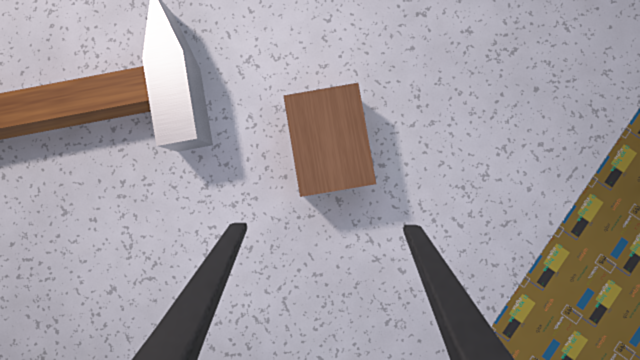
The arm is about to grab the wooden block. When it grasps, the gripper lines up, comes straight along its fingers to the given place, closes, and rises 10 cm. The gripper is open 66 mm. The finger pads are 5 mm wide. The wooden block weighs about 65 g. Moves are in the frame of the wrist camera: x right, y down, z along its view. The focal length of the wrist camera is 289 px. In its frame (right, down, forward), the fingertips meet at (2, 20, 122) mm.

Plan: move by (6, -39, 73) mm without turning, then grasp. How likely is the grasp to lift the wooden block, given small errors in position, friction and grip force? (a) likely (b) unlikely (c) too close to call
b
